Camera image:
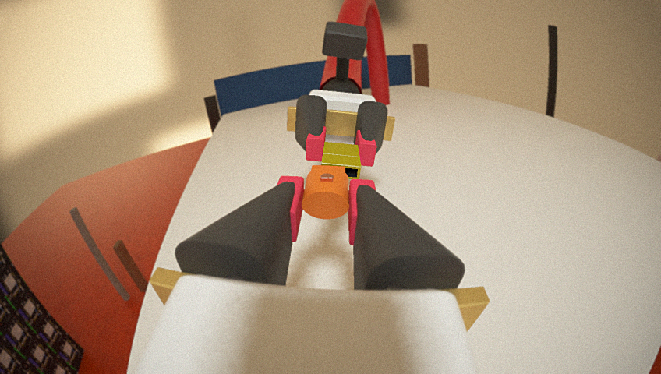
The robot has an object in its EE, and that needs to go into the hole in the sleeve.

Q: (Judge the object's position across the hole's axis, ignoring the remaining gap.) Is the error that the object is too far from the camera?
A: No
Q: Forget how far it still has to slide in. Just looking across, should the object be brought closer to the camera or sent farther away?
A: farther away
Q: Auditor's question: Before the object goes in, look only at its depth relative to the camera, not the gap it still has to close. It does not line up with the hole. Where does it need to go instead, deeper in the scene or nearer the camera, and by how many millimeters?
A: Deeper in the scene, 2 mm
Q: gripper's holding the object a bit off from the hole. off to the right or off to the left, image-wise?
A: to the left
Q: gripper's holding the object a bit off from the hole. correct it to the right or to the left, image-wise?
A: to the right
